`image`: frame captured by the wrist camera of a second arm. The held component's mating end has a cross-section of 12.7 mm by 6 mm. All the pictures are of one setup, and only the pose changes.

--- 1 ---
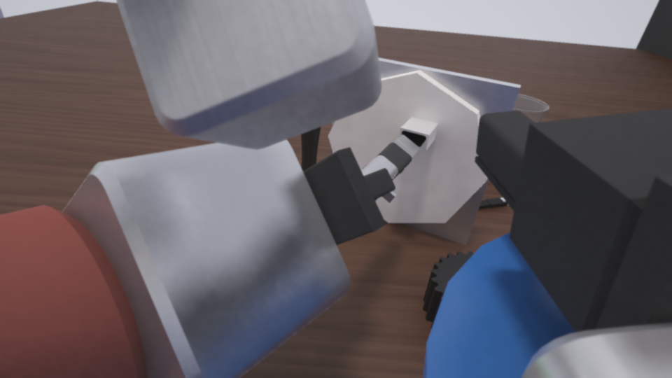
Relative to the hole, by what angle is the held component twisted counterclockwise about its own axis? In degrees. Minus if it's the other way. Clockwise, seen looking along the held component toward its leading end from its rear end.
-25
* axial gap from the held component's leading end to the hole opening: 8.6 mm

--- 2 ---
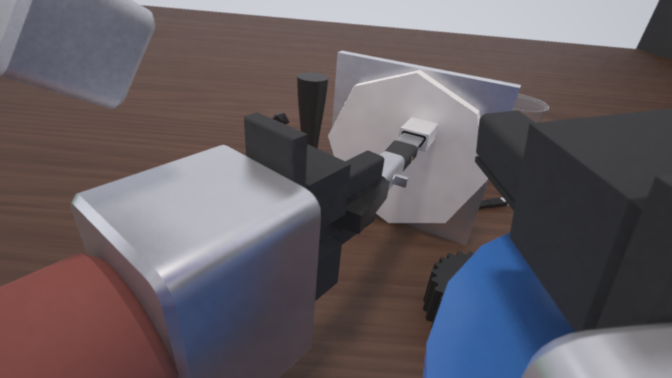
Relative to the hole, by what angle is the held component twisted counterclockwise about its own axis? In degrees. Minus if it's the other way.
0
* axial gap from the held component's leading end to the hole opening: 0.1 mm

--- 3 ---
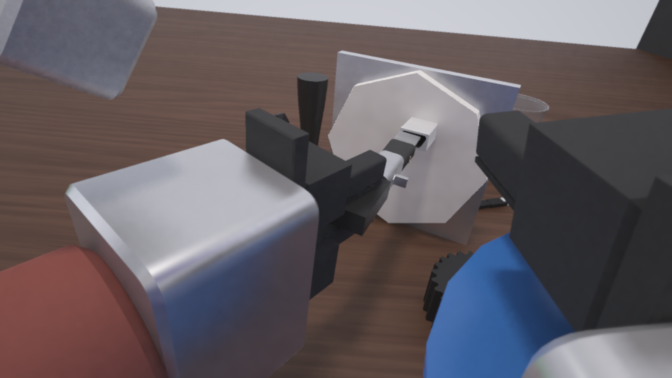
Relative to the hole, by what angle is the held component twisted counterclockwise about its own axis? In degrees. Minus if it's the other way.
-3
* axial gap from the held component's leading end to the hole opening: 1.7 mm

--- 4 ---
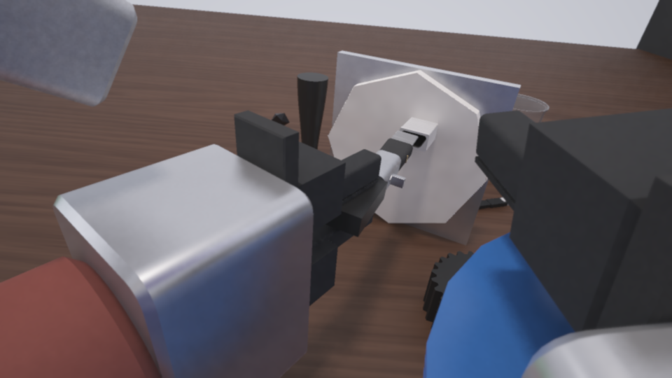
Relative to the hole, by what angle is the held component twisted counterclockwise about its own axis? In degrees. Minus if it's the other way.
-3
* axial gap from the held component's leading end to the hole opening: 3.7 mm

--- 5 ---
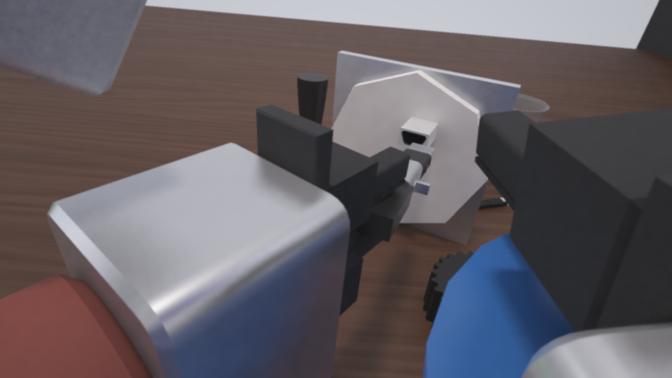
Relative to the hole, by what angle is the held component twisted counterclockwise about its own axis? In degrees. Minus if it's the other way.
0
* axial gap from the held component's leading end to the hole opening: 11.1 mm

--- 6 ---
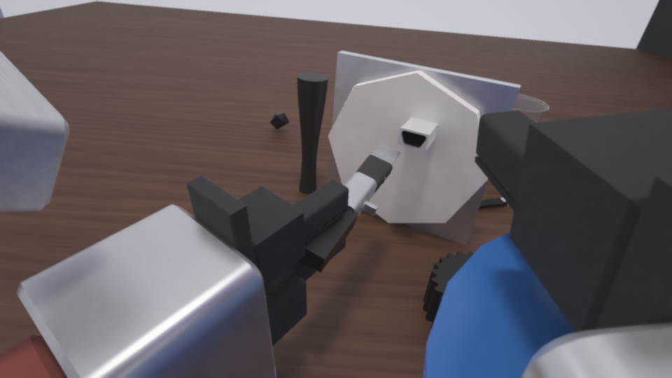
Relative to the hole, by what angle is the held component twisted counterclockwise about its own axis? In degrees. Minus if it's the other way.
-11
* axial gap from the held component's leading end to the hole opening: 12.5 mm

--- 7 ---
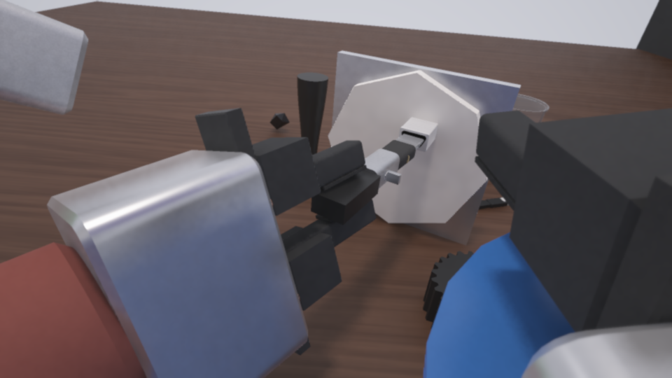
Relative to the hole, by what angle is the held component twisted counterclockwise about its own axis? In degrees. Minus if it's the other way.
1
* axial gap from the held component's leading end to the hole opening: 2.3 mm

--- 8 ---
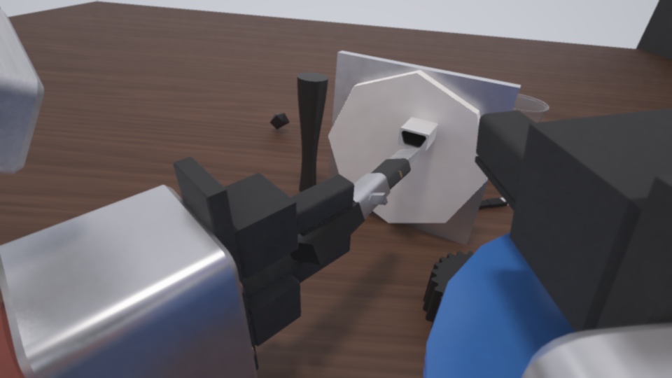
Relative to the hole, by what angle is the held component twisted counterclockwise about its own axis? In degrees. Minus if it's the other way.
24
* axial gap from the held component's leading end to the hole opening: 18.4 mm
